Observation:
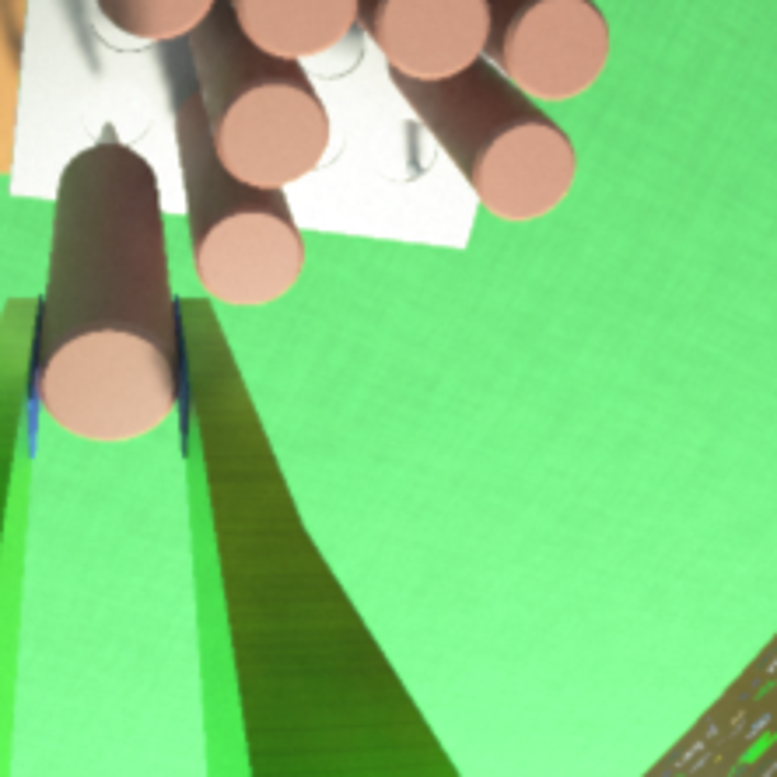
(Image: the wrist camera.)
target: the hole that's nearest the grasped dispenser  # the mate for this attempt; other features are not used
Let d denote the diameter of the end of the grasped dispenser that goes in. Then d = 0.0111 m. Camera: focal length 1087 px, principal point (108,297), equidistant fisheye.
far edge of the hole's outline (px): (116,148)
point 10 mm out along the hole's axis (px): (117,130)
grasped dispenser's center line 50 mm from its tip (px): (108,226)
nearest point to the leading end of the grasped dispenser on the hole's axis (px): (116,126)
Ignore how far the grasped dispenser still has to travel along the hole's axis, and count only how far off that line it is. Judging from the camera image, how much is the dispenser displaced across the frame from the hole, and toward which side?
1.8 mm toward the left
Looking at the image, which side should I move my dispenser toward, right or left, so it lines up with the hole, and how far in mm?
Right, 1.8 mm
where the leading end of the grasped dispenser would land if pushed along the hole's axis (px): (108,113)
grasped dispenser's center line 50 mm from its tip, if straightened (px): (107,225)
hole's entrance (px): (116,114)
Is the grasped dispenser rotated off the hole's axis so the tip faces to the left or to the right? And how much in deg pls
0 degrees
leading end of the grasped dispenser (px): (108,124)
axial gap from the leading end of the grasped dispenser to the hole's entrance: 7.6 mm
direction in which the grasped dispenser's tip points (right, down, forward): [0.00, -0.48, 0.88]
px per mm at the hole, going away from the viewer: 4.4
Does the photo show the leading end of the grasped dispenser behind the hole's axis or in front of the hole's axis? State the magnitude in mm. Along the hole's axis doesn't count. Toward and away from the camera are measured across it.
in front, 0.3 mm
